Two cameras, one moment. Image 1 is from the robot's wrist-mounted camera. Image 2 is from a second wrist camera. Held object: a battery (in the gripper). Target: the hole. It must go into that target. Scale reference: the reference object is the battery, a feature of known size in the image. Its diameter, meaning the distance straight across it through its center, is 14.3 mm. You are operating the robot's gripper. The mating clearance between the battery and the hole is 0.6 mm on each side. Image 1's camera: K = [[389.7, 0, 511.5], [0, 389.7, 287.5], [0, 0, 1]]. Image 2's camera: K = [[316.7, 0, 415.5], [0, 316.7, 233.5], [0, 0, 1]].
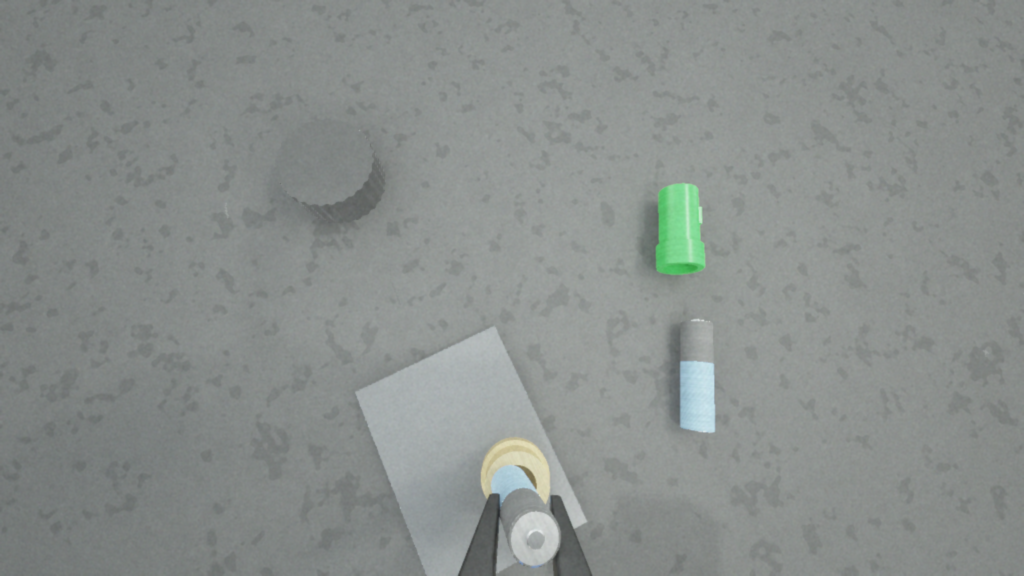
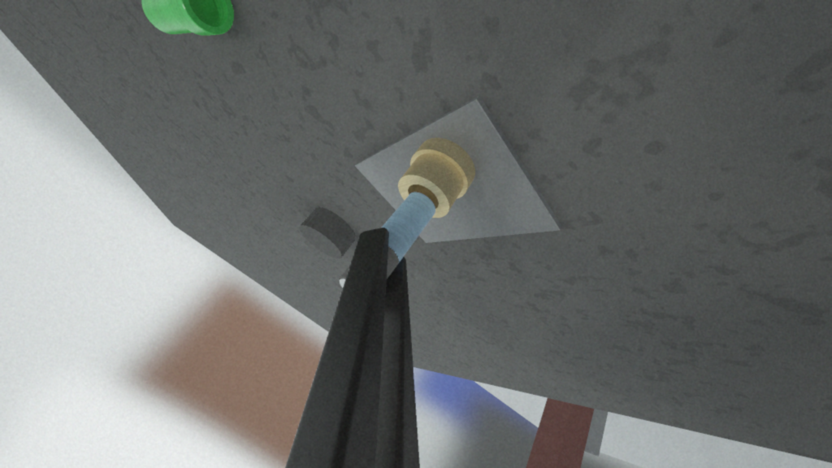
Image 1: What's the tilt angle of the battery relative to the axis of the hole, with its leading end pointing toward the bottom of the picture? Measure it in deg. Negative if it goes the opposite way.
-1
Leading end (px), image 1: (509, 484)
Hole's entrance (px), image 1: (517, 485)
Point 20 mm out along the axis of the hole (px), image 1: (520, 502)
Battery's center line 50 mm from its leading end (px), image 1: (535, 538)
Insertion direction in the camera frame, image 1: [-0.05, 0.22, 0.97]
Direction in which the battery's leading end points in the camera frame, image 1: [-0.14, 0.20, 0.97]
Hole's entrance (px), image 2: (423, 197)
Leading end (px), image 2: (421, 204)
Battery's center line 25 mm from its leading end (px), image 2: (391, 243)
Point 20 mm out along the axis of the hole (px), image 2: (399, 230)
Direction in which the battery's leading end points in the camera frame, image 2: [0.50, -0.68, 0.54]
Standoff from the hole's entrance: 1.4 mm
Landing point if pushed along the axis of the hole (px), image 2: (423, 202)
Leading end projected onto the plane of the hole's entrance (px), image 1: (509, 483)
